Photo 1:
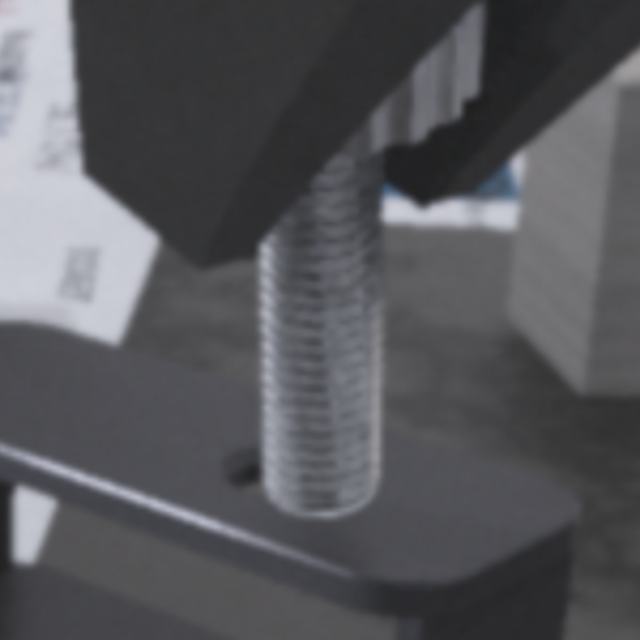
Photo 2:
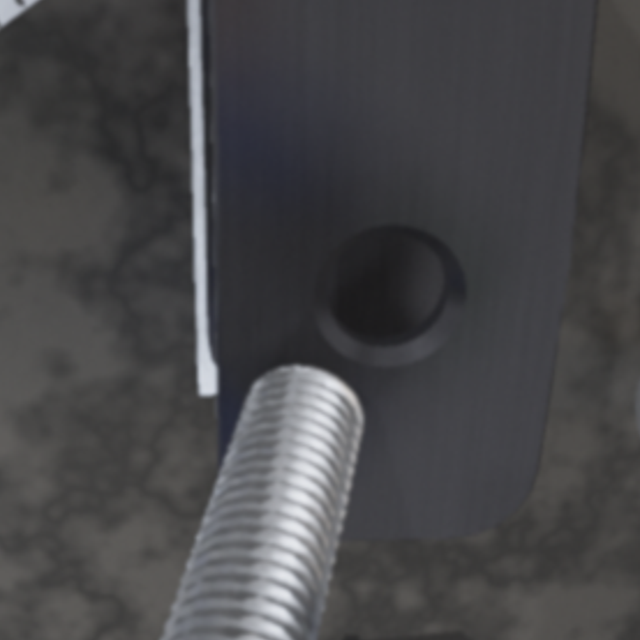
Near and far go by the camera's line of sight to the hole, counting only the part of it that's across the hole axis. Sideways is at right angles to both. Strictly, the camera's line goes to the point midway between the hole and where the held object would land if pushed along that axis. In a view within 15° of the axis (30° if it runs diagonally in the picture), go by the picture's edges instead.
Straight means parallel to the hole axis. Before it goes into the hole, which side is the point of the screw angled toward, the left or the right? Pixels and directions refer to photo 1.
It's angled toward the right.

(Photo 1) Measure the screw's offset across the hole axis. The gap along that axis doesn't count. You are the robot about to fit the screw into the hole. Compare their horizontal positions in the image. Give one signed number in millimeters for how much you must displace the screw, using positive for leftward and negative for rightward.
+4 mm

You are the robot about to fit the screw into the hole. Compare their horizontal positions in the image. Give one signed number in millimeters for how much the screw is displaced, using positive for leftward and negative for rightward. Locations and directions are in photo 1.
-4 mm

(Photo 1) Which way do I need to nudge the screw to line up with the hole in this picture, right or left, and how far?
Left, 4 mm

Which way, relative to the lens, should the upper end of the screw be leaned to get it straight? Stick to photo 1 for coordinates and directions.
Away from the lens

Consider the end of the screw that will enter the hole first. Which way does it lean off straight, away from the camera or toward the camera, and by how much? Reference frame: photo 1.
Away from the camera, 16°

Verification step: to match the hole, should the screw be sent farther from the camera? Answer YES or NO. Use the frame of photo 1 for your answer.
YES

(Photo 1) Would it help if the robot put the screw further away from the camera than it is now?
Yes

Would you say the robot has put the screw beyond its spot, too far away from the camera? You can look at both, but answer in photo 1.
No
